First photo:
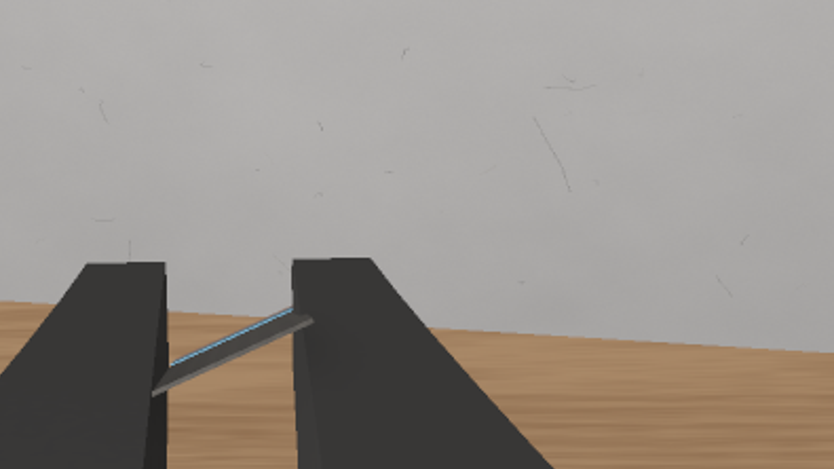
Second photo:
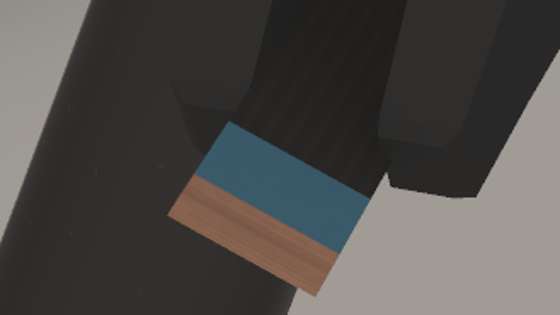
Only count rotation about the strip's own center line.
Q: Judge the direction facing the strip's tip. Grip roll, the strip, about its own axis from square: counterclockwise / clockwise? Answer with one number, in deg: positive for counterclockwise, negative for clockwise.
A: -23.2
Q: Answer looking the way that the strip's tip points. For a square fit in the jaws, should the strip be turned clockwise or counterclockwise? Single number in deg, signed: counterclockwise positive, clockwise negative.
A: -23.2
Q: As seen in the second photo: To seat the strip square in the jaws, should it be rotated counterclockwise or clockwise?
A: counterclockwise
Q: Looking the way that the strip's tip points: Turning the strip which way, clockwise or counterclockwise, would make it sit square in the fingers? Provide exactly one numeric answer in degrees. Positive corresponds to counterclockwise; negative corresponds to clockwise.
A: -23.2
